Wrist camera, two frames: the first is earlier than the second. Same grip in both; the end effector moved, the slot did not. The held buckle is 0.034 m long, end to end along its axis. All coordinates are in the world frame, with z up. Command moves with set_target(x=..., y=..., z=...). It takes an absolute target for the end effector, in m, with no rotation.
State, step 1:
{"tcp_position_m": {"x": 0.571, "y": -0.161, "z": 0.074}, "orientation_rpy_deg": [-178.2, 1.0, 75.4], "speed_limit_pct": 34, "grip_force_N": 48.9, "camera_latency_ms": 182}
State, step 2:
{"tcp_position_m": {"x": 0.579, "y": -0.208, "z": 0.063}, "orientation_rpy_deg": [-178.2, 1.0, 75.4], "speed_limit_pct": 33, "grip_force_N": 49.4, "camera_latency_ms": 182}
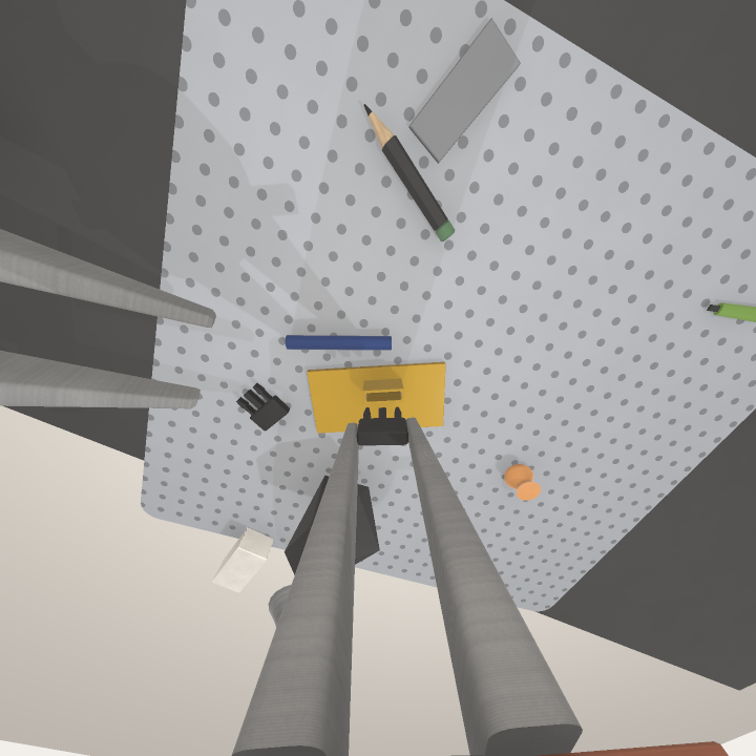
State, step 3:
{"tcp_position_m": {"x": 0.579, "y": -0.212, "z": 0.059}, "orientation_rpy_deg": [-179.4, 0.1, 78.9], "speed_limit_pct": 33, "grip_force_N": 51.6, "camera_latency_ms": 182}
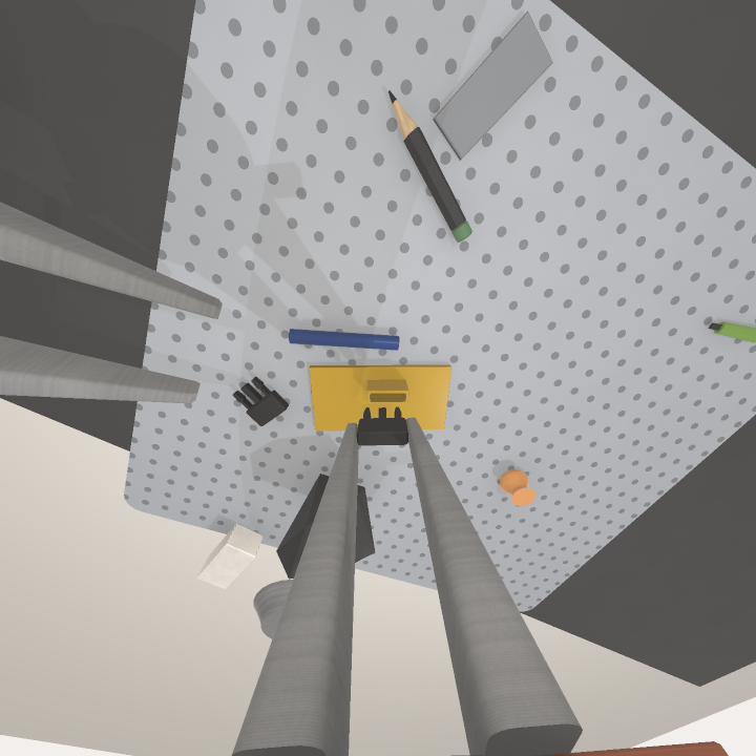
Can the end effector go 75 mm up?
set_target(x=0.579, y=-0.212, z=0.134)
